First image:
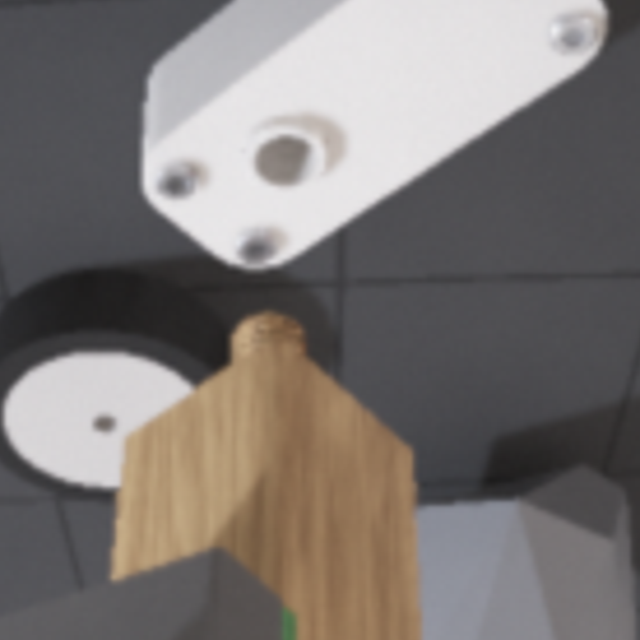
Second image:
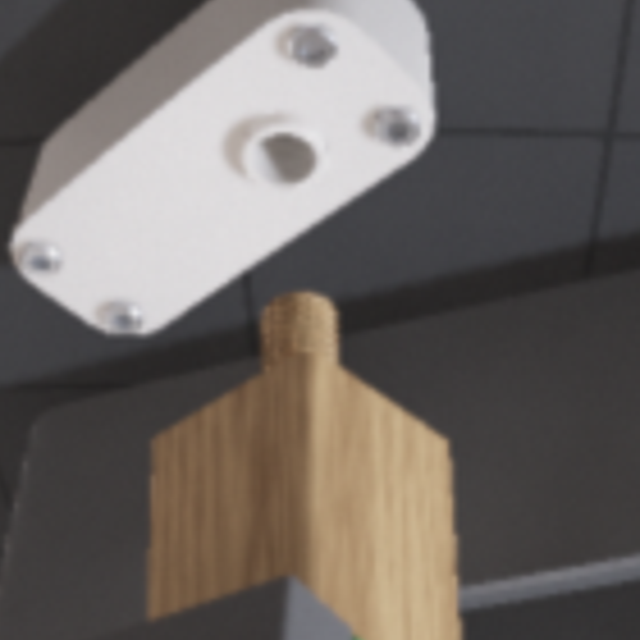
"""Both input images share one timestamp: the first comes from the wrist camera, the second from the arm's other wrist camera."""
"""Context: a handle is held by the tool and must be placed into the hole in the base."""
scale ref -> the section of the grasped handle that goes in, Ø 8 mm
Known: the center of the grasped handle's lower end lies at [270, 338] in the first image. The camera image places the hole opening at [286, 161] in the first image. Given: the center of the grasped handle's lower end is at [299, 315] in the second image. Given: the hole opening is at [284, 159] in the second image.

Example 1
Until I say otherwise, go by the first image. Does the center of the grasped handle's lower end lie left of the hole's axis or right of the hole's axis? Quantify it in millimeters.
left, 3.3 mm
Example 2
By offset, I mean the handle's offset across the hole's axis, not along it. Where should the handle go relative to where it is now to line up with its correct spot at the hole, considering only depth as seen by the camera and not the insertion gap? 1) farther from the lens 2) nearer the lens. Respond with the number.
2
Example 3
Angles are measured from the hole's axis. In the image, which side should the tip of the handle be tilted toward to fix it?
Left
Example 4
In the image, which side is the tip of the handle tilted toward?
Right
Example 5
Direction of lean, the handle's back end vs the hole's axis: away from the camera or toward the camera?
toward
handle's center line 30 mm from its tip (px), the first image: [267, 551]
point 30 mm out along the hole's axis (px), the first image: [299, 326]
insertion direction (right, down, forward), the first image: [-0.03, -0.76, 0.65]
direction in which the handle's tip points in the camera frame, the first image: [0.02, -0.71, 0.70]
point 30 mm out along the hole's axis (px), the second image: [270, 327]
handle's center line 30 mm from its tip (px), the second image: [303, 562]
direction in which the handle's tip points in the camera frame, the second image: [-0.02, -0.83, 0.56]
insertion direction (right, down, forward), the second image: [0.03, -0.78, 0.62]
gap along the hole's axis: 29.9 mm
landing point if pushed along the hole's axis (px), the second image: [309, 148]
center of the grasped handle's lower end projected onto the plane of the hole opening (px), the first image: [260, 173]
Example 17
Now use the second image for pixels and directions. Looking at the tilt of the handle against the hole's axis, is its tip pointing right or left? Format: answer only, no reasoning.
left
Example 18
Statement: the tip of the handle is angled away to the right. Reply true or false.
false
